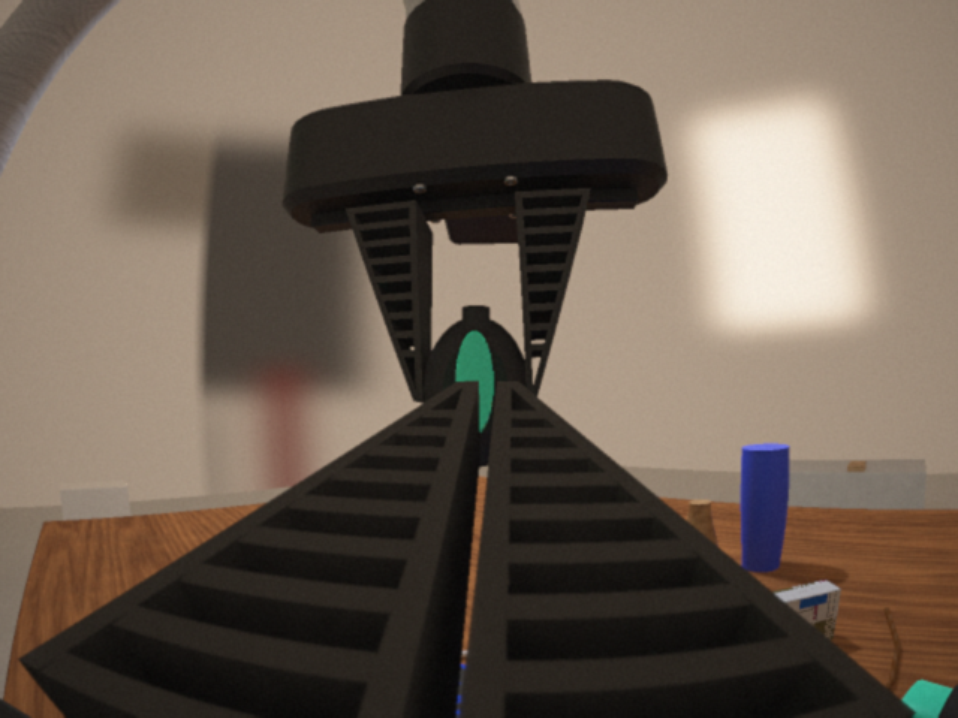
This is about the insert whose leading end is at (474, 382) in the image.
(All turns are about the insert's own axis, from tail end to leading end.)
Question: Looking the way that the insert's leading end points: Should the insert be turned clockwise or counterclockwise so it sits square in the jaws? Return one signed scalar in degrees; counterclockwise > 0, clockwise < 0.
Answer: -2
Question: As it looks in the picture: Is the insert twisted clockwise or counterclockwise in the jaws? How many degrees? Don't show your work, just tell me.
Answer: Clockwise, 2 deg
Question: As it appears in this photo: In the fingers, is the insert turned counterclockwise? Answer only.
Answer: No
